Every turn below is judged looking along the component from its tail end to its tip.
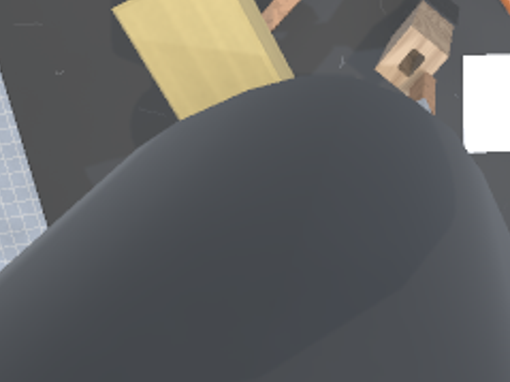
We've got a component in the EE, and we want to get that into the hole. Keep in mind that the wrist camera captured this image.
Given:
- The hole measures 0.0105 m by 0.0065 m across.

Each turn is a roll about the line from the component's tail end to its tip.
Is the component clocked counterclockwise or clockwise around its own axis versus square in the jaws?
Counterclockwise

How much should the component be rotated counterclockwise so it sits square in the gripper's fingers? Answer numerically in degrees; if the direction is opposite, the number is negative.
-25
